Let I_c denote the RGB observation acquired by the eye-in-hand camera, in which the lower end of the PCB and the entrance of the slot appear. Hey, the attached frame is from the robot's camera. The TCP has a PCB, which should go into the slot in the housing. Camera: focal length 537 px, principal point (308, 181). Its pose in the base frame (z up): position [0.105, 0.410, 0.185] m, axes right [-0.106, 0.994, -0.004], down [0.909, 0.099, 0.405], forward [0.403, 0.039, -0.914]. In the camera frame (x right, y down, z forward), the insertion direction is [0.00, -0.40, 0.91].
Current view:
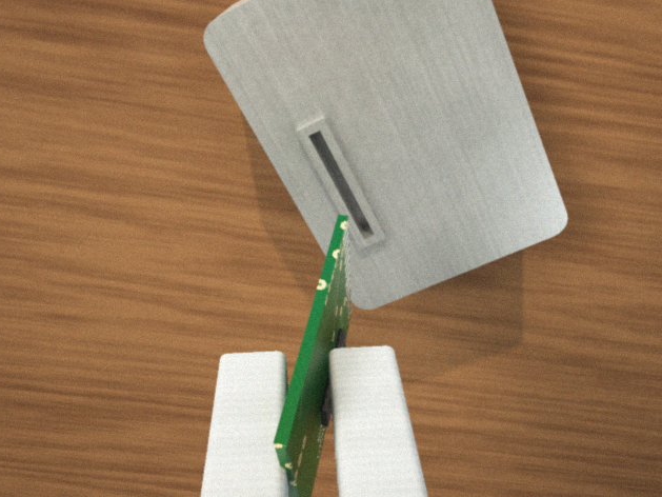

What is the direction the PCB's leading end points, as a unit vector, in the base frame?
[-0.35, 0.20, -0.91]
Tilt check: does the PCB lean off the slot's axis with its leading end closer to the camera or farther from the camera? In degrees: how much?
18° closer
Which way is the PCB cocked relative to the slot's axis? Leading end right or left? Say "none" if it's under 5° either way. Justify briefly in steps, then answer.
Leading end at (345, 268)
30 mm back along its center line: (302, 442)
If it were straight, that would be at (360, 402)
The difference has a component of 64.8 px left
At about 7.71 px/mm, that's 64.8 / 7.71 = 8.4 mm
Its rear end leans asin(8.4 / 30) = 16° that way, so its leading end points right
Answer: Right
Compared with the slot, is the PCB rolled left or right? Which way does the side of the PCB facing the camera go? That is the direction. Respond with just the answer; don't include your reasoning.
Right
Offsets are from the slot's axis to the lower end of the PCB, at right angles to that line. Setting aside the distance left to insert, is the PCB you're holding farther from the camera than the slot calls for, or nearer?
Farther
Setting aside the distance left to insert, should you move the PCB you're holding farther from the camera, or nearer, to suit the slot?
Nearer
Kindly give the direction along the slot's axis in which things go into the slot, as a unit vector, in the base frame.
[0.00, 0.00, -1.00]
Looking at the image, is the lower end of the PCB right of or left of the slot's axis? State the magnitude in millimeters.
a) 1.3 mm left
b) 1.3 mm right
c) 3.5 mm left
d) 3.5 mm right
a
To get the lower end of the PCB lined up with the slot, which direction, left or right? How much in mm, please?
1.3 mm right
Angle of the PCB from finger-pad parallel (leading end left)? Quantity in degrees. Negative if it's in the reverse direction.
-16
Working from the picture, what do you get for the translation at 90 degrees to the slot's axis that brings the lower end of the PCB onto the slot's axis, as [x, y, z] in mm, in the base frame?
[-2.4, 0.8, 0.0]
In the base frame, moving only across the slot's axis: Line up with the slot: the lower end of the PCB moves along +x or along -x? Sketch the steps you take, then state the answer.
Move right ≈ 1.3 mm, along [-0.24, 0.97, 0.00]
Move farther from the camera ≈ -2.1 mm, along [0.97, 0.24, 0.00]
x: 1.3 × -0.24 + -2.1 × 0.97 = -2.3 mm
Answer: -x
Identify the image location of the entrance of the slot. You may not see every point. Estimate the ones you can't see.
(342, 187)
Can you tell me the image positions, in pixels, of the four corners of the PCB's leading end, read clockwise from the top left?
(338, 213), (348, 214), (351, 313), (343, 312)
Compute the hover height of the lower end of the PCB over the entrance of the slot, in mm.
29.0
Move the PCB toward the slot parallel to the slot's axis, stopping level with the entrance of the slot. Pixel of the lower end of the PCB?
(338, 196)
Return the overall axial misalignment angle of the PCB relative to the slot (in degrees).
24
